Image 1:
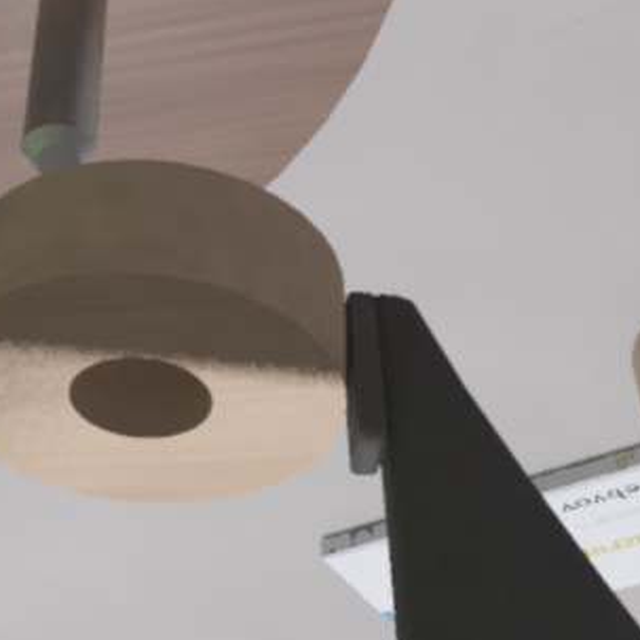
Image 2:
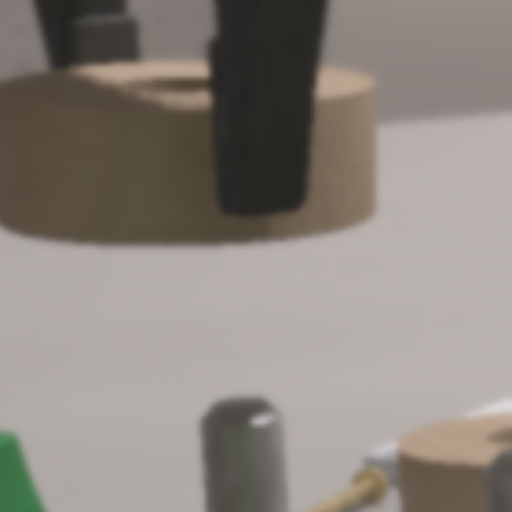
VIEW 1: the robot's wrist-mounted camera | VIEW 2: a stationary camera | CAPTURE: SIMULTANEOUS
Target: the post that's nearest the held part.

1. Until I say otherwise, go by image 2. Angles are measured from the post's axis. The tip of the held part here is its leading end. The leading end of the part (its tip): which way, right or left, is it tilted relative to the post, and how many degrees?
Left, 3°
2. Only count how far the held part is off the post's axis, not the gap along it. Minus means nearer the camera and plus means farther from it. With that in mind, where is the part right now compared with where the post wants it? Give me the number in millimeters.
+8.3 mm
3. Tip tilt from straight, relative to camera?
2° away from the camera.
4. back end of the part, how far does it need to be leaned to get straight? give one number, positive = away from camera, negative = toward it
+2°
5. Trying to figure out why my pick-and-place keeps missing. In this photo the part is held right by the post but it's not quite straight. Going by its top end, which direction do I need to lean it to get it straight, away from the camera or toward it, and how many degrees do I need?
Away from the camera, 2°
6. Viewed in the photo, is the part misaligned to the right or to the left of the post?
Left
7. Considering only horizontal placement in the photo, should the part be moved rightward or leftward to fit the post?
It should be moved rightward.
